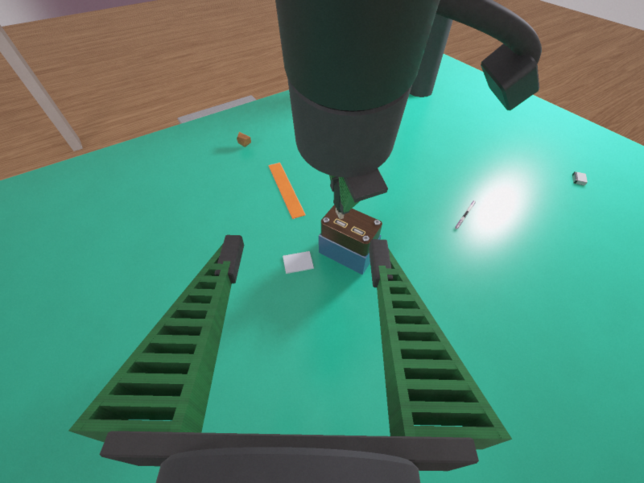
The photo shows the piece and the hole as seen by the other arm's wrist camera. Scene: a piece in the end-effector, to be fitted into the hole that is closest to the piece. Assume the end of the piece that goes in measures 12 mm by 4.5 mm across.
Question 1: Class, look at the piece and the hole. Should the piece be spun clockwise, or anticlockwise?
anticlockwise
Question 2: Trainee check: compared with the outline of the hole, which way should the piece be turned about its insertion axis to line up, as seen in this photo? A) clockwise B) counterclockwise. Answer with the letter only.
B
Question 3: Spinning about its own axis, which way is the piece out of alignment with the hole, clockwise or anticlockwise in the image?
It's out clockwise.
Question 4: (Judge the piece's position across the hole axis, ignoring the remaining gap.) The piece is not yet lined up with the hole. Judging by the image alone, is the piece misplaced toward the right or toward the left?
Toward the left
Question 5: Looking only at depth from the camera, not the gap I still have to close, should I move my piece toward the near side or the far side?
Toward the near side.
